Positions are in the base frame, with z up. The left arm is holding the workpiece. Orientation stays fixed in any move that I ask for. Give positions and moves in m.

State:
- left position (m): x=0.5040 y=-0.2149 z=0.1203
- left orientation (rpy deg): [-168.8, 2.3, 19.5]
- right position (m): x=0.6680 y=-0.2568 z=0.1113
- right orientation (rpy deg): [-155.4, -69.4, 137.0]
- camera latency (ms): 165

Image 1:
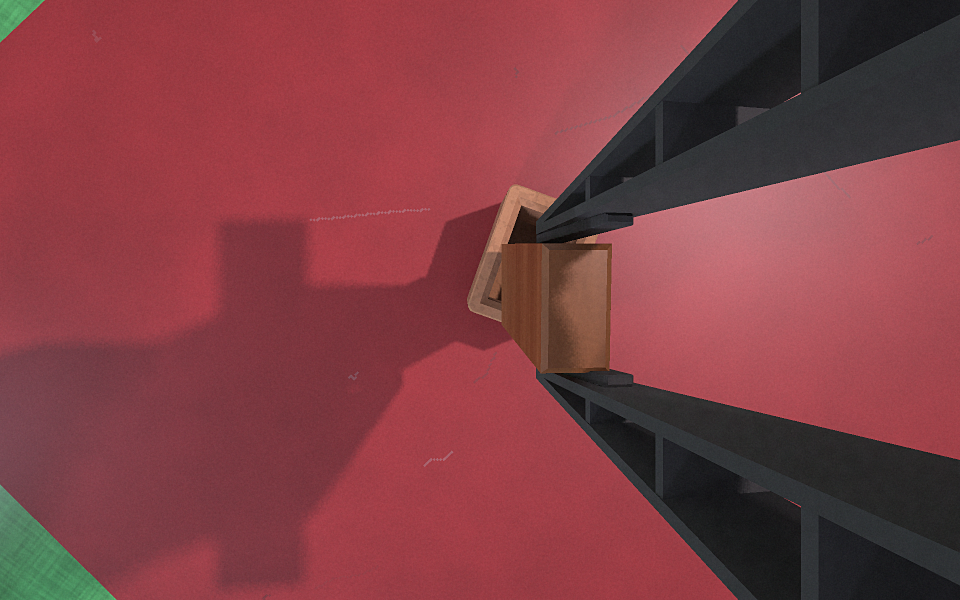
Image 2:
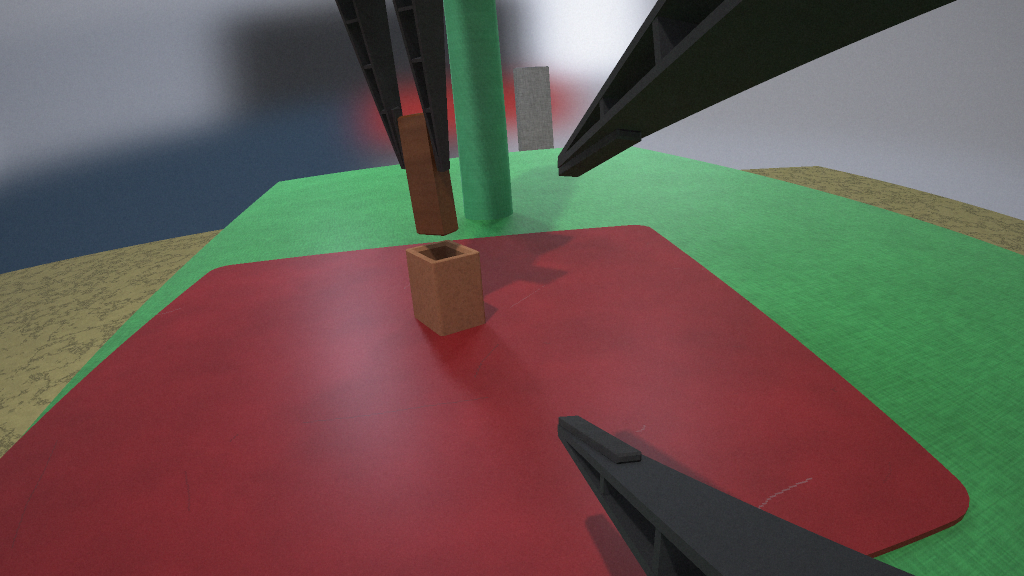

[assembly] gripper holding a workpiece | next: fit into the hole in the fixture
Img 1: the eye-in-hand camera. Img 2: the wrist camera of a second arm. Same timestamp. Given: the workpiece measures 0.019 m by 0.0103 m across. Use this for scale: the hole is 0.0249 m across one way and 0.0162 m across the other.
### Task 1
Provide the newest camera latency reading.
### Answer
165 ms
